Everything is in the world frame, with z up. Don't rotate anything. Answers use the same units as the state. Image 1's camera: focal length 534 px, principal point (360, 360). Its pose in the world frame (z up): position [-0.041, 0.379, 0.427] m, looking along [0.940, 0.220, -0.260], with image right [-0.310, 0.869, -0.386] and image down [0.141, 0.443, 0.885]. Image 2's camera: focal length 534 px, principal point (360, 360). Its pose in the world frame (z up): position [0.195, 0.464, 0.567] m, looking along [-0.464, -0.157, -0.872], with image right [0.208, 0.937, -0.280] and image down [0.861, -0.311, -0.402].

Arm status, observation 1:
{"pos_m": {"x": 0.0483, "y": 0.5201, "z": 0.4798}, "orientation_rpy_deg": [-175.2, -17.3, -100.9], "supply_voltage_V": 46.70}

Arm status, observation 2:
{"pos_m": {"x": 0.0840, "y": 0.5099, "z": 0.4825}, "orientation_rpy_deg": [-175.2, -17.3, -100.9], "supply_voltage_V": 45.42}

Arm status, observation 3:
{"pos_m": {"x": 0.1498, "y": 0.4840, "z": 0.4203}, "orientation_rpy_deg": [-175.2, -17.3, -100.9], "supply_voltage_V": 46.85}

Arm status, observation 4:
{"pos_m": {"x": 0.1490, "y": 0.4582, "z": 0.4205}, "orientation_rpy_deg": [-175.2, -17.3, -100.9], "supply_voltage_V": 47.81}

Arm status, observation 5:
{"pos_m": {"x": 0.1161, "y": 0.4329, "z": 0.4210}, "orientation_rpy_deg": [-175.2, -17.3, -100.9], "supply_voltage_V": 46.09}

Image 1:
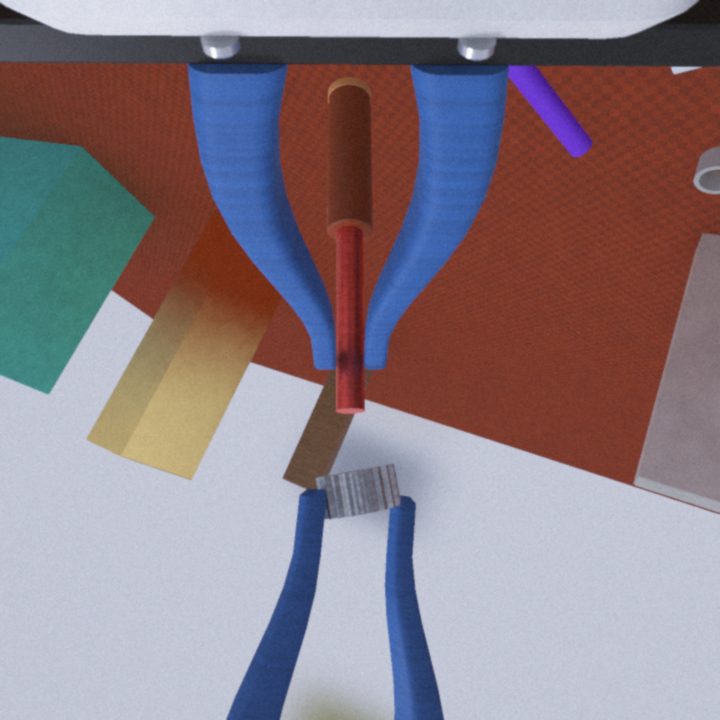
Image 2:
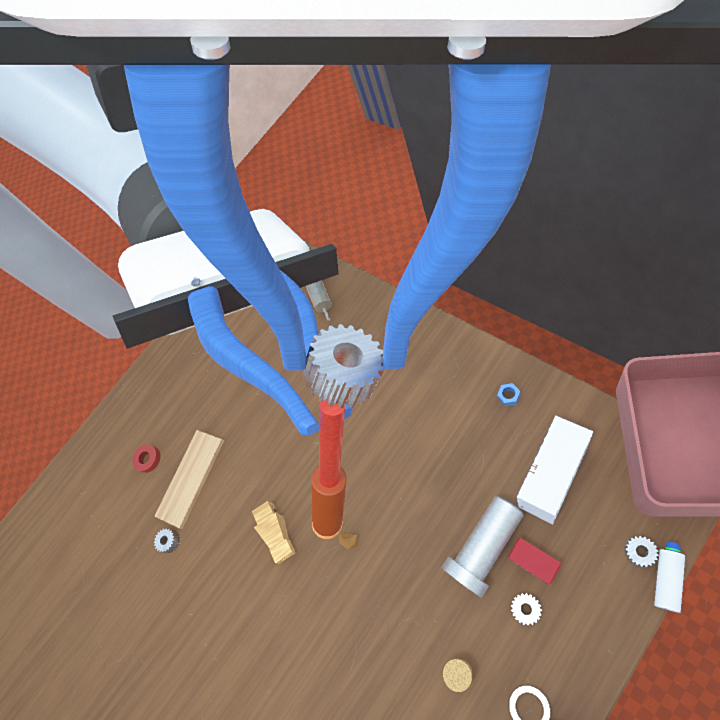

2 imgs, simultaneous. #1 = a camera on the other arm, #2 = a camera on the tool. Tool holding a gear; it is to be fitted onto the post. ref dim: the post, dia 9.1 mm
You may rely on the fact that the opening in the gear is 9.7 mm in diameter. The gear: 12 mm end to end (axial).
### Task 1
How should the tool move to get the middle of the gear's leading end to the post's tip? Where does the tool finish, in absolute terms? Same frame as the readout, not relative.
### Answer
{"x": 0.1174, "y": 0.4245, "z": 0.4047}
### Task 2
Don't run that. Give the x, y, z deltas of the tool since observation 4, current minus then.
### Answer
{"x": -0.0329, "y": -0.0253, "z": 0.0005}
